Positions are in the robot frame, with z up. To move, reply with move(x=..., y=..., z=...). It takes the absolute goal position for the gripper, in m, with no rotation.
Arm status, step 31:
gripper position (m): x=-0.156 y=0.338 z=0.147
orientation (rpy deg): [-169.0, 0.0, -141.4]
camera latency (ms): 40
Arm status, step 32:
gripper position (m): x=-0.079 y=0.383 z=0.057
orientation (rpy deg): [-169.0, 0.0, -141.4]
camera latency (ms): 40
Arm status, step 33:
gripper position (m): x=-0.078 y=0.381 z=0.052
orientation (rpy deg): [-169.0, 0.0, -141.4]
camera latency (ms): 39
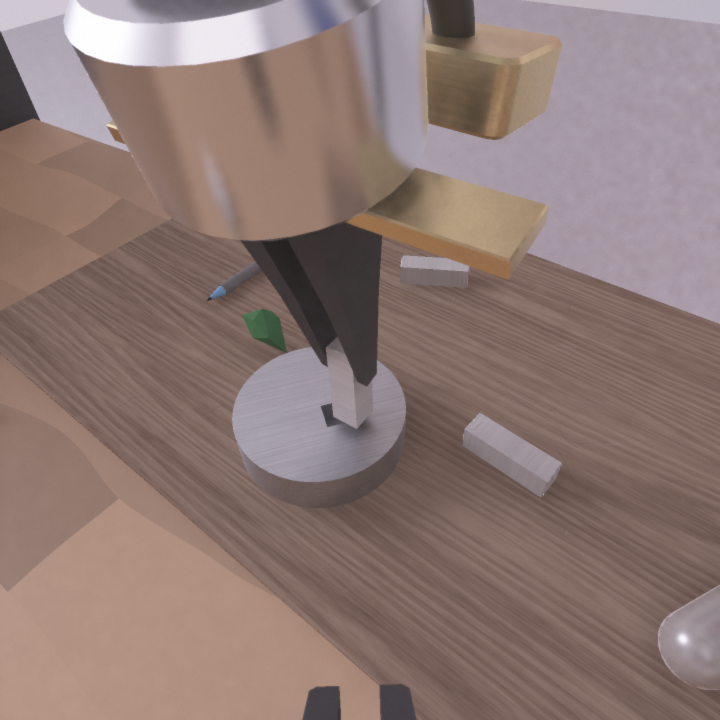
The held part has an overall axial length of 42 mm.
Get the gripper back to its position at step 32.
move(x=-0.079, y=0.383, z=0.057)
